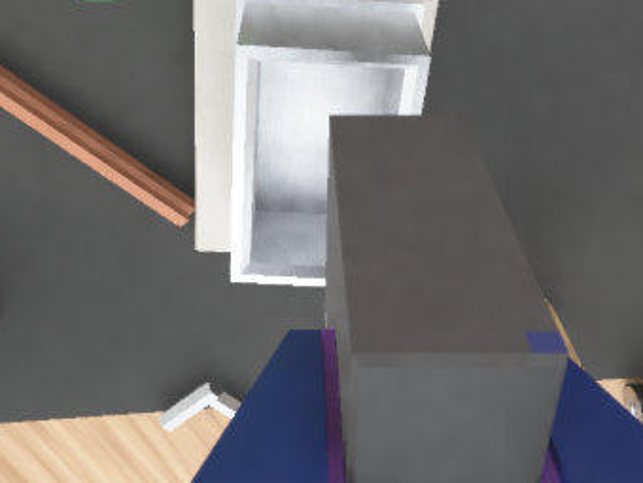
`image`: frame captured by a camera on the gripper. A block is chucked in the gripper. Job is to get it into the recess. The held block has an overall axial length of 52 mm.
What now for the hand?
Swing the block's back end 2° farther from the camera, pivoting on its leading end. Turn it 4° clockwise, as seen from its back end. Shift the block 12.6 mm left. Then guide it straight in.

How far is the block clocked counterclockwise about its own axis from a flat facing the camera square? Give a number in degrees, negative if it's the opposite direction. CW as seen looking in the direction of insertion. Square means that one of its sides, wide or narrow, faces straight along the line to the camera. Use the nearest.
-12
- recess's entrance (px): [321, 179]
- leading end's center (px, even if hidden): [387, 219]
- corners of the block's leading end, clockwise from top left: [333, 116], [454, 116], [433, 308], [328, 308]
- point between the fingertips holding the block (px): [412, 341]
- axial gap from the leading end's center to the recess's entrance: 14.2 mm
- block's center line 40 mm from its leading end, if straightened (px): [419, 419]
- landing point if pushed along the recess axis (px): [379, 173]
